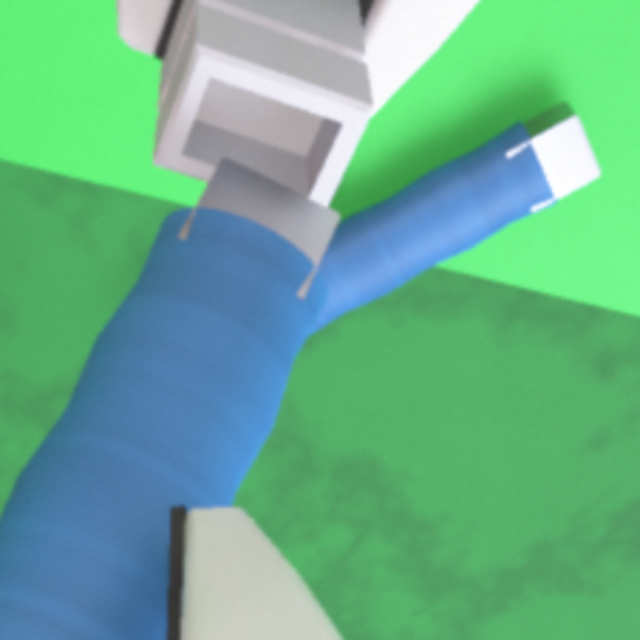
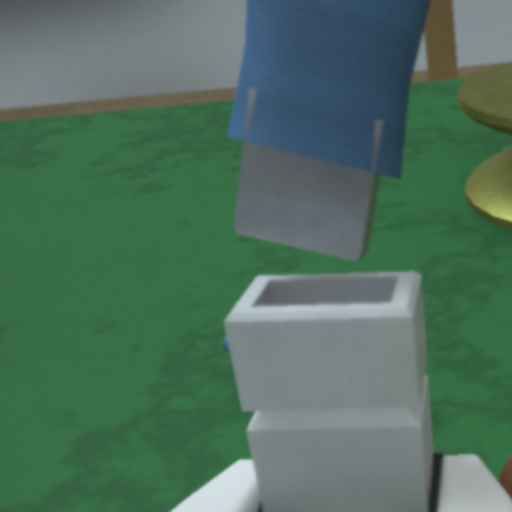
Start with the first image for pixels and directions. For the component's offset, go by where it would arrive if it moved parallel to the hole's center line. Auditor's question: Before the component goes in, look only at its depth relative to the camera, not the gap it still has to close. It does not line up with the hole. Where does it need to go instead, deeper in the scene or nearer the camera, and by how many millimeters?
Nearer the camera, 4 mm
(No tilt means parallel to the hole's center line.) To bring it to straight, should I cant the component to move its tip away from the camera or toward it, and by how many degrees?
Tip away from the camera, 6°
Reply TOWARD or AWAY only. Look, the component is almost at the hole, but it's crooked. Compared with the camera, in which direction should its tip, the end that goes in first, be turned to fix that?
AWAY
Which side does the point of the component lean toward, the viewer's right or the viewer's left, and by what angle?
The viewer's right, 18°
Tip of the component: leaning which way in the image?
Right
